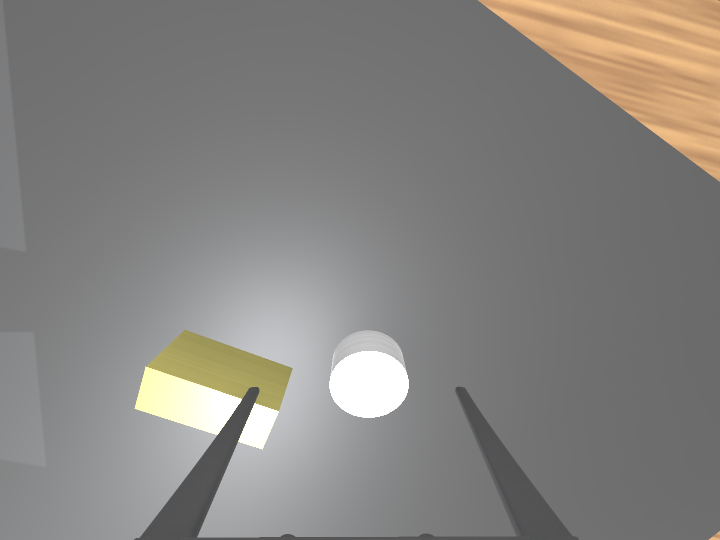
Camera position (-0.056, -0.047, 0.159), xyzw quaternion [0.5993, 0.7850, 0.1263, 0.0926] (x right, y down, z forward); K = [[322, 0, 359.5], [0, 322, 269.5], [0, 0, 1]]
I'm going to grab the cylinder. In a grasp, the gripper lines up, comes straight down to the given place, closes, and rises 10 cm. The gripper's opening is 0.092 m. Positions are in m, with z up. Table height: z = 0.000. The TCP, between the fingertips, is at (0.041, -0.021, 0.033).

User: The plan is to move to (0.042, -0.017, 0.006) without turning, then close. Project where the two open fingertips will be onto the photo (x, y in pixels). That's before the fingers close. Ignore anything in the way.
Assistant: (280, 360) and (447, 360)

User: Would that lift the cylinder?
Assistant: Yes.

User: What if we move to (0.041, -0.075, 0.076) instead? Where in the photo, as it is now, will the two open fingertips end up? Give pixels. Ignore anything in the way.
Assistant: (58, 442) and (340, 441)

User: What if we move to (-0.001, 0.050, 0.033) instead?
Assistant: (432, 348) and (636, 348)

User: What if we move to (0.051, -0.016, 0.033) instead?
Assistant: (266, 408) and (458, 408)
